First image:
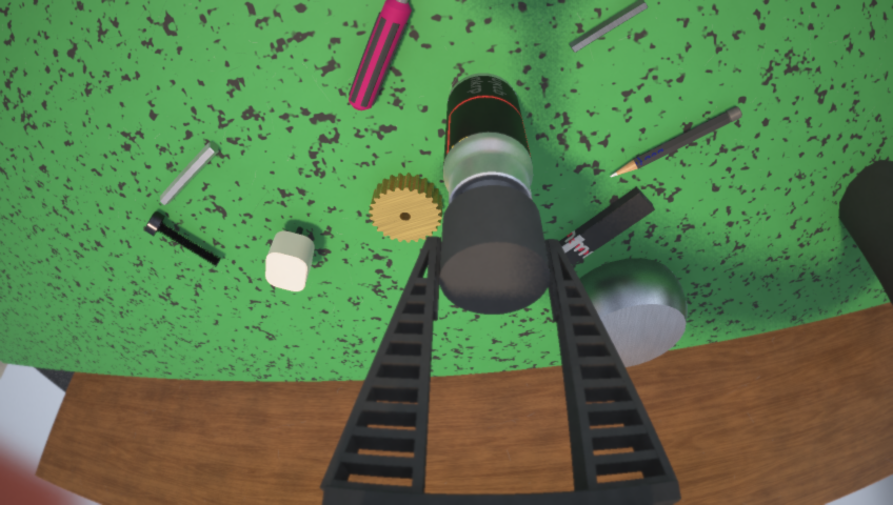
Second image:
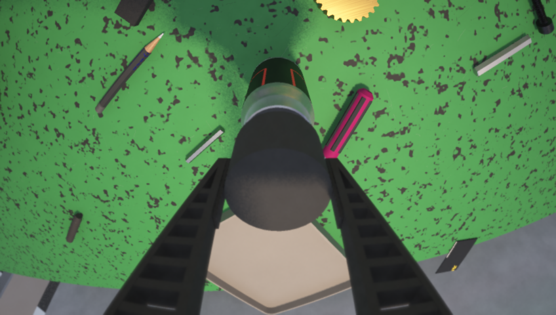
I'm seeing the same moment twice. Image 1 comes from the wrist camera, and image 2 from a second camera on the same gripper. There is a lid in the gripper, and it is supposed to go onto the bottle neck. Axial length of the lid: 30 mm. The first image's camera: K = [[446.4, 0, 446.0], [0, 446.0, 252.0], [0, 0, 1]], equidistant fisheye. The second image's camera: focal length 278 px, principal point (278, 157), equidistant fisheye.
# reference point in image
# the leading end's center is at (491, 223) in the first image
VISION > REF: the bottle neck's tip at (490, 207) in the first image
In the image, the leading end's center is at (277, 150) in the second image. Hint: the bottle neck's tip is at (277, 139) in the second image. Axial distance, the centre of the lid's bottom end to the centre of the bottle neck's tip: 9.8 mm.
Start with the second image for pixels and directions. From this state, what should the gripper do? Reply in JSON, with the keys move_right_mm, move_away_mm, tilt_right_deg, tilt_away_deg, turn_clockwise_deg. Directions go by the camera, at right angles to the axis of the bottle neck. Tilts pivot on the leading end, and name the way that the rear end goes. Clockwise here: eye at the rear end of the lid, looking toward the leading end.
{"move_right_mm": 0.0, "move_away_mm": 0.0, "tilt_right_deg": 0, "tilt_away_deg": 0, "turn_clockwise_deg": 0}
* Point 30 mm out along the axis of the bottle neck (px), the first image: (494, 261)
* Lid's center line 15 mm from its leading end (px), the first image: (493, 251)
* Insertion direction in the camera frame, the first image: [0.03, -0.72, 0.69]
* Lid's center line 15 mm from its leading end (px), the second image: (277, 170)
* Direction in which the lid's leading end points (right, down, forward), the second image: [0.00, -0.54, 0.84]
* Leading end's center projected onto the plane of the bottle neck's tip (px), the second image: (277, 139)
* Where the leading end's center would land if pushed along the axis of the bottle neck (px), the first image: (490, 207)
